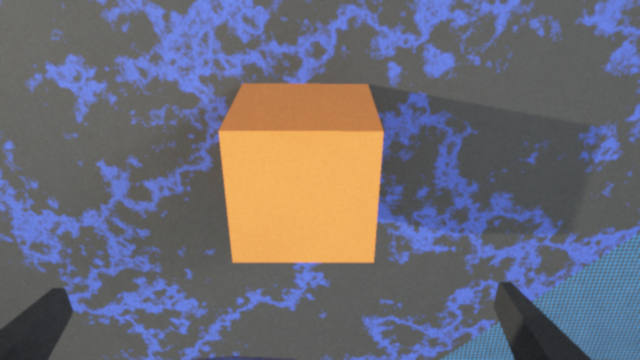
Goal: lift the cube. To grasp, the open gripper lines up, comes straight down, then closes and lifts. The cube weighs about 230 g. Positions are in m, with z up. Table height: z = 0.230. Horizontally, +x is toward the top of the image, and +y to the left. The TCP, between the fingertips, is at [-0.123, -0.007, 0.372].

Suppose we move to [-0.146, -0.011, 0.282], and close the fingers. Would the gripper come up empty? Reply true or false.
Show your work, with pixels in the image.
Open fingertips: [189, 194] and [426, 190]
Their height above the table: 0.052 m
Way in: clear.
The fingers overlap it by 0.012 m from their tips.
Width at the pads: 0.063 m
Once gripped, the pads press on it head-on.
Weight: about 230 g
Center of mass: [304, 167], 0.002 m horizontally from the middle of where it's gripped
The pads can hold that.
Answer: false

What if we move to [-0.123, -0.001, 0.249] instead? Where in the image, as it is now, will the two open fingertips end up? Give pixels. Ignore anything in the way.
[180, 120] and [398, 117]
